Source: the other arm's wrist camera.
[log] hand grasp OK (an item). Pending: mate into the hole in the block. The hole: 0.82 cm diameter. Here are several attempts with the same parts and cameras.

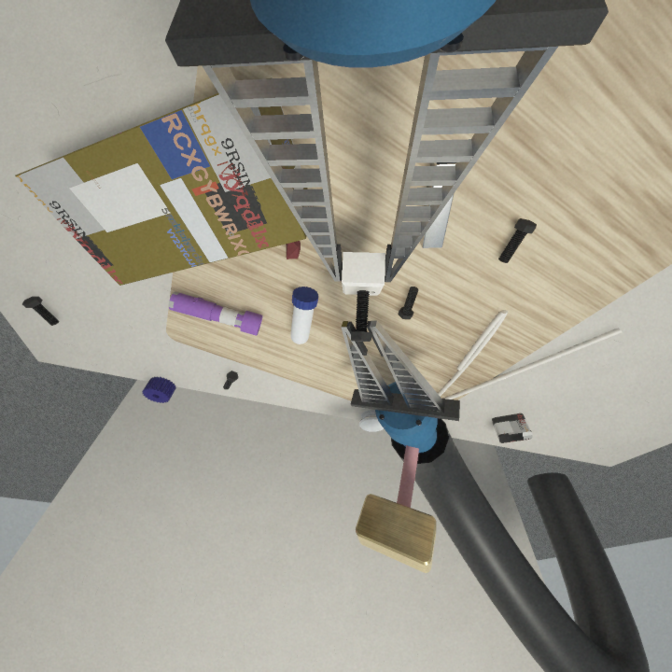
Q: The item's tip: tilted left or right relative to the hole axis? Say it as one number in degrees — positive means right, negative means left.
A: 0

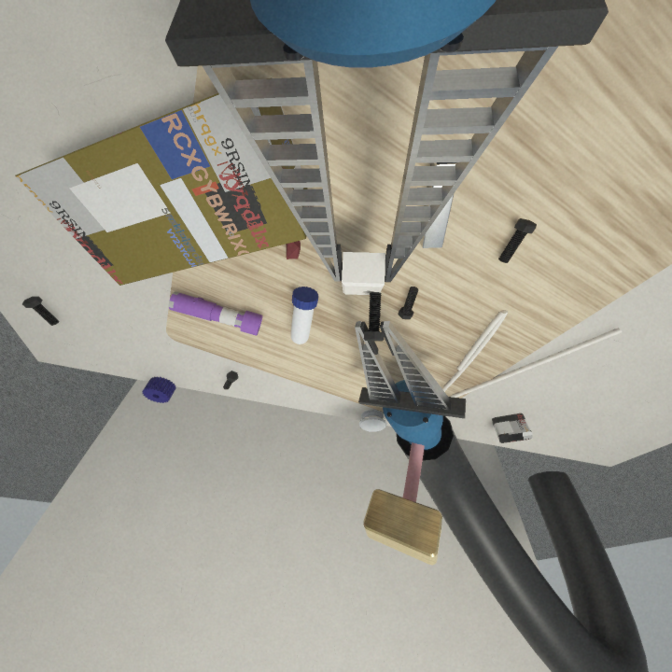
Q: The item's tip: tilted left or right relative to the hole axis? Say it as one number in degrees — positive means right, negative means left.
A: 0

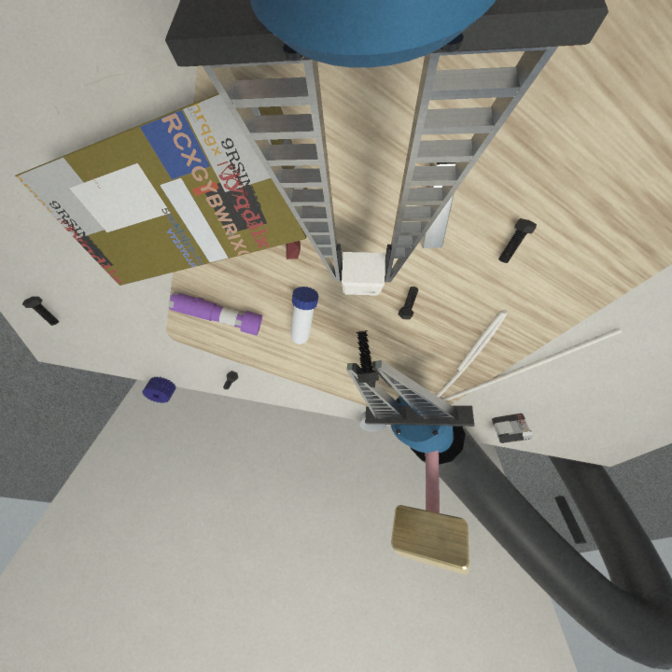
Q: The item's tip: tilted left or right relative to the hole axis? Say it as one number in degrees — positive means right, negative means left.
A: -10

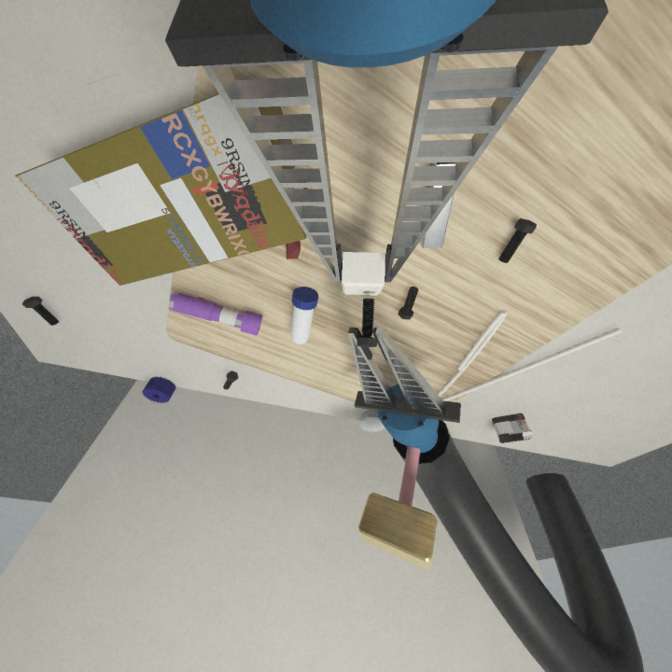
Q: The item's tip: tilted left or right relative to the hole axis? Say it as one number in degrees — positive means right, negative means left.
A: 0

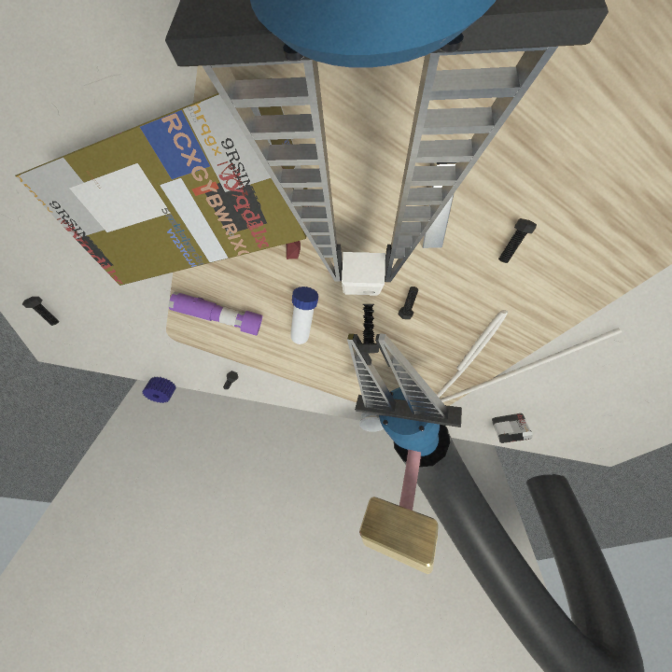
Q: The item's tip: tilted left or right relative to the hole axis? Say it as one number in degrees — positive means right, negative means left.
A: -3

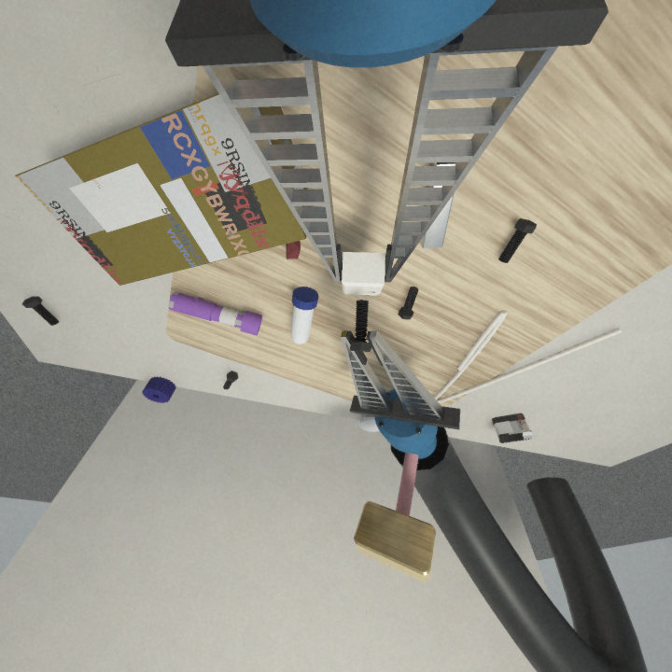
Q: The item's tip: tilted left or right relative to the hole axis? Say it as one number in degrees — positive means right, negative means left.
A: 0

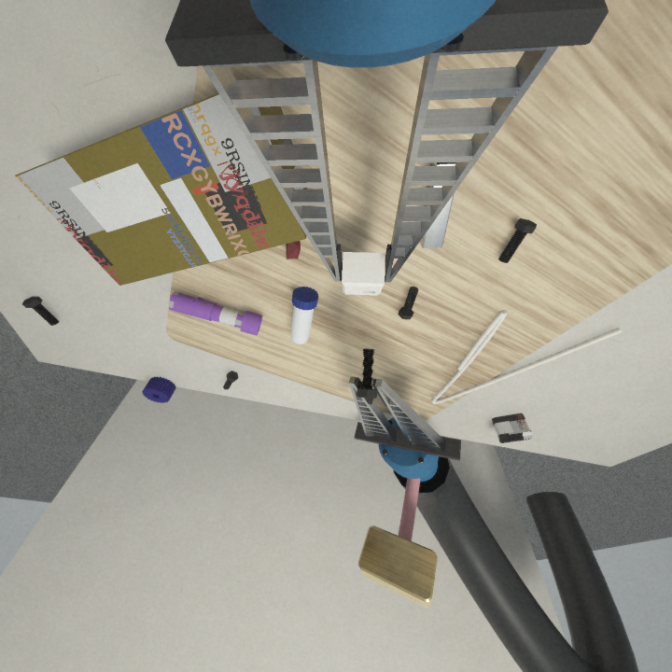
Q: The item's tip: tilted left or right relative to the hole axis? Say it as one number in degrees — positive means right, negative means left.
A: 0

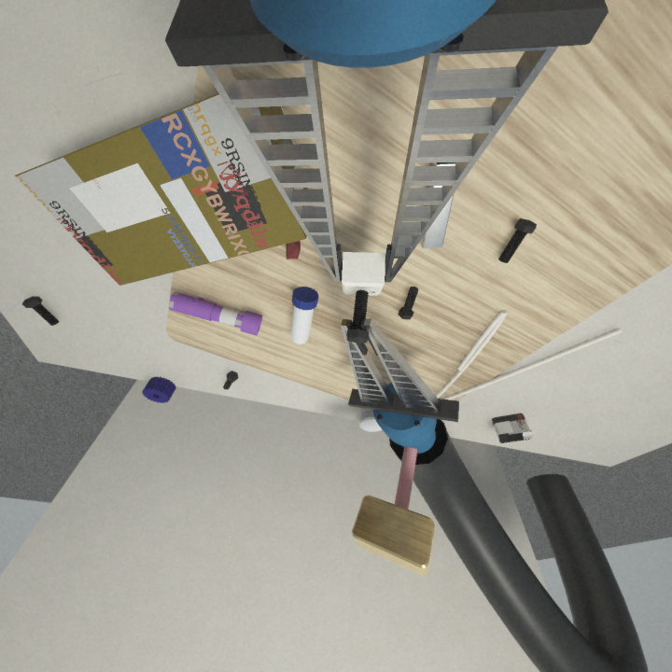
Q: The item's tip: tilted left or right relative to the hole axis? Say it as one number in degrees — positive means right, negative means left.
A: +3
